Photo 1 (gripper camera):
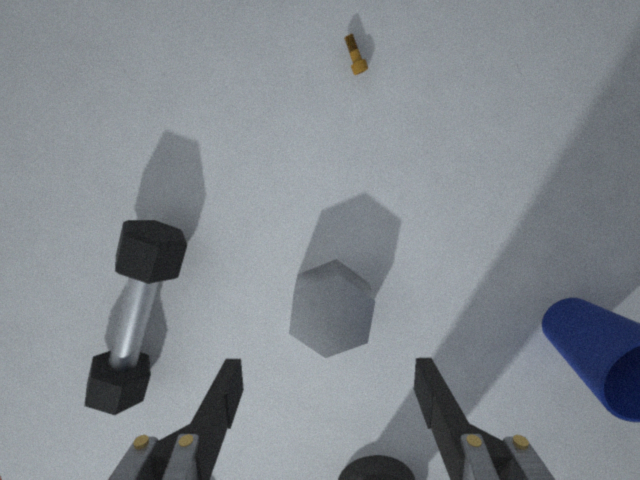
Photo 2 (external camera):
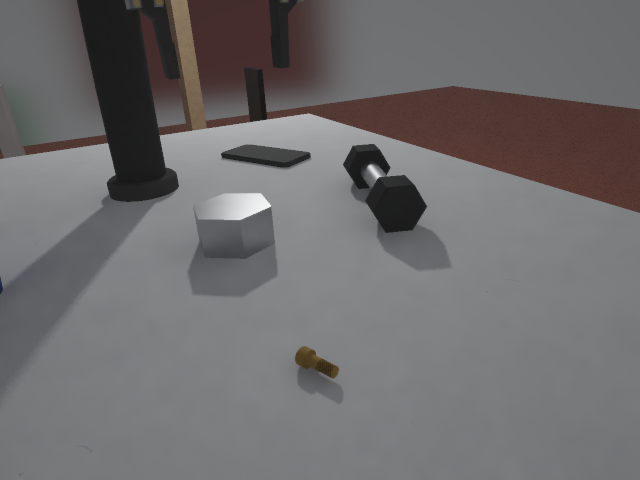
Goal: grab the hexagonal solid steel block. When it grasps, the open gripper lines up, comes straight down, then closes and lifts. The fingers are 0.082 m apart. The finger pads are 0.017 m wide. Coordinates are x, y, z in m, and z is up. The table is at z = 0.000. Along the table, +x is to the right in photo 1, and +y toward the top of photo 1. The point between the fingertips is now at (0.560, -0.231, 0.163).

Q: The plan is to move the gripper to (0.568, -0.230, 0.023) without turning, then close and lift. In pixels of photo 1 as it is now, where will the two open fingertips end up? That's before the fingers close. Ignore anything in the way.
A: (288, 269) and (383, 269)

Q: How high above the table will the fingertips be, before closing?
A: 0.023 m

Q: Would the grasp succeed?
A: No
